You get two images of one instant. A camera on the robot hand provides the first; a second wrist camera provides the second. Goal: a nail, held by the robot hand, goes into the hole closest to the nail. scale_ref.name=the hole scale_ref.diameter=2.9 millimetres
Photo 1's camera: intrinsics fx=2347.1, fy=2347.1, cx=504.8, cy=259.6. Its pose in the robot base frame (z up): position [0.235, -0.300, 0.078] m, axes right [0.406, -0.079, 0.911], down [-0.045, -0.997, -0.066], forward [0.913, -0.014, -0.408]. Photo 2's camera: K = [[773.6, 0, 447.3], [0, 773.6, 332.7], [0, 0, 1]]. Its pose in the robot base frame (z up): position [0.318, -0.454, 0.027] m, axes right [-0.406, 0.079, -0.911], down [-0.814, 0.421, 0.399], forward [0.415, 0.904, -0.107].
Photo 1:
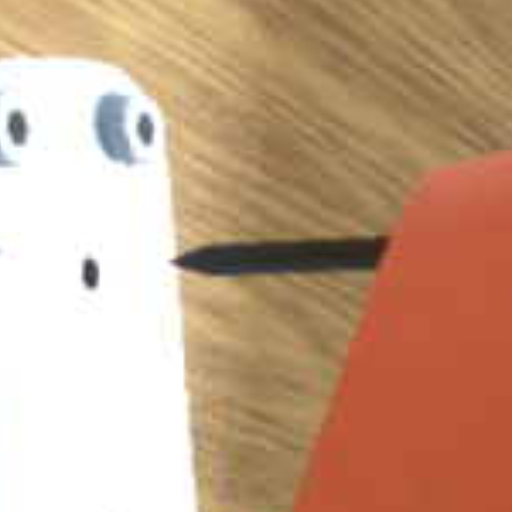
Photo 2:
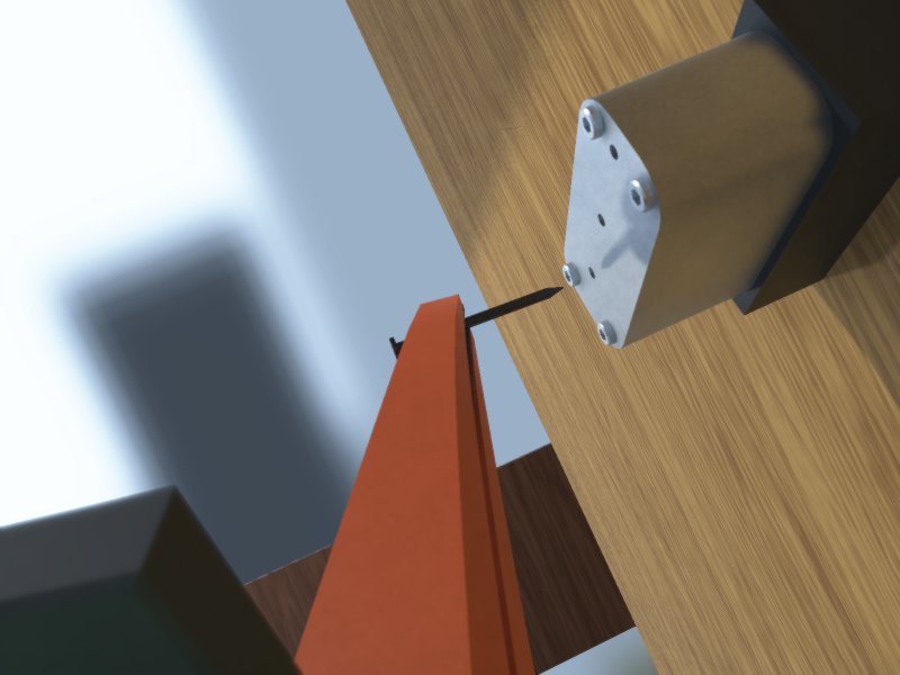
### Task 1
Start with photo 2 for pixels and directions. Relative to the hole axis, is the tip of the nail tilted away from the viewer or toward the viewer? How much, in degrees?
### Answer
0°
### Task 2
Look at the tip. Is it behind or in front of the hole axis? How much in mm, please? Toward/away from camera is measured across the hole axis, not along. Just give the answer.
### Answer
0 mm
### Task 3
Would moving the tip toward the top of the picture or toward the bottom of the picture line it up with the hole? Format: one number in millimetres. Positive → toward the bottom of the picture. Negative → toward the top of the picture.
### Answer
0
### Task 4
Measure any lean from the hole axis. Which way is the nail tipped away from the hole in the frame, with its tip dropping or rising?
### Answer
dropping
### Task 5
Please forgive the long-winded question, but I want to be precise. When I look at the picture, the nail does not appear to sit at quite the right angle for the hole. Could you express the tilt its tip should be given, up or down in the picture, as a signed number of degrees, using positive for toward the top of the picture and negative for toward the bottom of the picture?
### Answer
+3°
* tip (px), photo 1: (167, 262)
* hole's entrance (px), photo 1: (90, 273)
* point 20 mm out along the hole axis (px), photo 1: (317, 256)
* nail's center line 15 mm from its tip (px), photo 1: (346, 254)
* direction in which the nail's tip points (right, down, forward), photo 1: [-0.93, 0.04, 0.36]
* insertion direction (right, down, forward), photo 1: [-0.91, 0.07, 0.41]
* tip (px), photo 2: (563, 287)
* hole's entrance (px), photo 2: (591, 272)
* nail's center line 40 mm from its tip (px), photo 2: (394, 349)
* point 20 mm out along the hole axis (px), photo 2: (511, 308)
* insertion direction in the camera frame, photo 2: [0.91, -0.40, 0.11]
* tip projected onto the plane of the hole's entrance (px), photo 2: (592, 274)
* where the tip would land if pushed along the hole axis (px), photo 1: (88, 268)
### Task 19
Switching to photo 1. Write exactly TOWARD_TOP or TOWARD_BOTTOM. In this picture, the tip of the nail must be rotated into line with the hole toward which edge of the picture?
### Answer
TOWARD_BOTTOM
